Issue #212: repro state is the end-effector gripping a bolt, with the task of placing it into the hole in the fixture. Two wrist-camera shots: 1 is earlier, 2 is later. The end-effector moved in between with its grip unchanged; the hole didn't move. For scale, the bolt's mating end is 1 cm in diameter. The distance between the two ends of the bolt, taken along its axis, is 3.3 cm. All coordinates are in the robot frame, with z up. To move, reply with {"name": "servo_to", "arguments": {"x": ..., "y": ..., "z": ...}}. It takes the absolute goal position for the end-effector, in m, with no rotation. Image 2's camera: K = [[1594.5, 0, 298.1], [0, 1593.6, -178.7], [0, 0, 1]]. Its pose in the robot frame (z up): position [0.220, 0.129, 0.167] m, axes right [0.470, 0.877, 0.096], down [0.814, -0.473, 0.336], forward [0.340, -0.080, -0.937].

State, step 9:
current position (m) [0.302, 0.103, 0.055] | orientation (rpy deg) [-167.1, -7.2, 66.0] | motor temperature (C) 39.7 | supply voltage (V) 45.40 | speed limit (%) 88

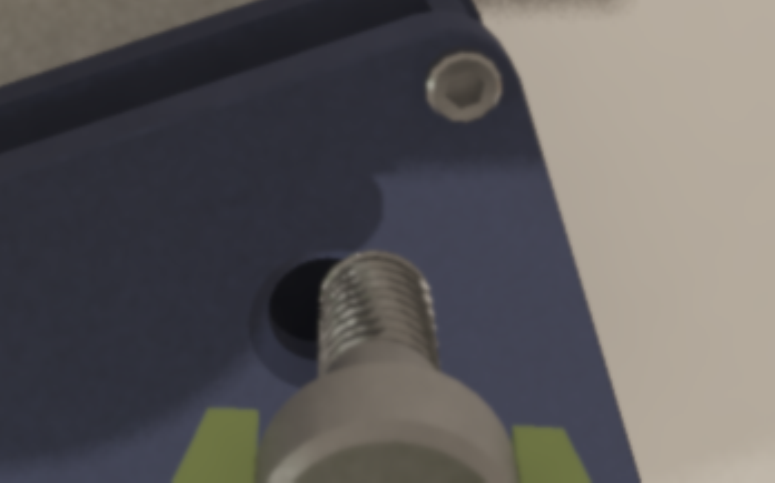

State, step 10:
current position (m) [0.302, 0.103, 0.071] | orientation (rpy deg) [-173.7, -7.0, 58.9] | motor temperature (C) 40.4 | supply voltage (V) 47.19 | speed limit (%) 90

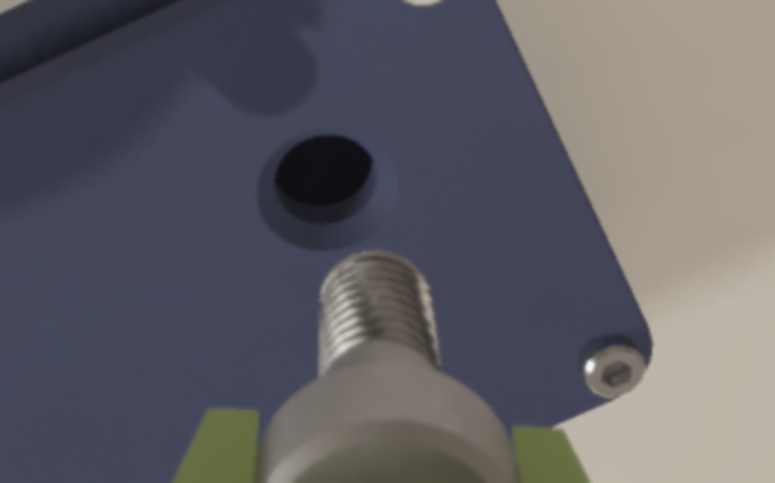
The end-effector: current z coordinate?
0.071
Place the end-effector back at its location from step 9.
{"name": "servo_to", "arguments": {"x": 0.302, "y": 0.103, "z": 0.055}}
